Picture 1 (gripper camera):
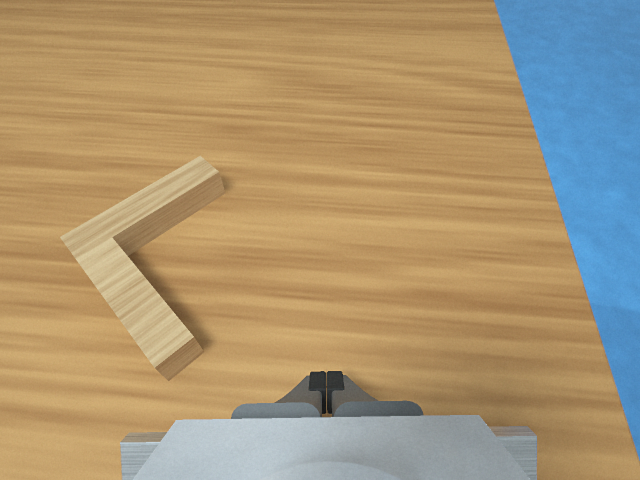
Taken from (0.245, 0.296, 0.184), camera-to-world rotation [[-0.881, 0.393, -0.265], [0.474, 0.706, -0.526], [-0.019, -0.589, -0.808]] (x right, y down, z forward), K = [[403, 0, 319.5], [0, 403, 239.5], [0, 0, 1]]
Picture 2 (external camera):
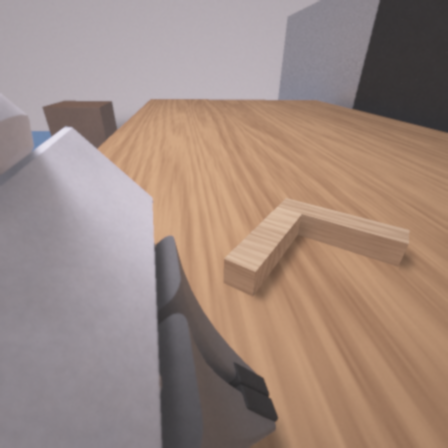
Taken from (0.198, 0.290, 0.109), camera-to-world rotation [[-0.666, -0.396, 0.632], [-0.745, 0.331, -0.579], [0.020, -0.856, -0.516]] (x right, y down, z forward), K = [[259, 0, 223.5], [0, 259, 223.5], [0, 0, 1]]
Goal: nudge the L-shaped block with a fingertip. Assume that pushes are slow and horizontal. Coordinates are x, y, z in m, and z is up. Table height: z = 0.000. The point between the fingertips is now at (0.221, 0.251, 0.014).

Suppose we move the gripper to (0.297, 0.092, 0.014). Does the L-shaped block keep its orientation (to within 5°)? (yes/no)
yes

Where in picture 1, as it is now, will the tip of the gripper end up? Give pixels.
(77, 199)

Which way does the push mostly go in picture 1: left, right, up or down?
left

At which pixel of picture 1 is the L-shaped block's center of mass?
(145, 252)
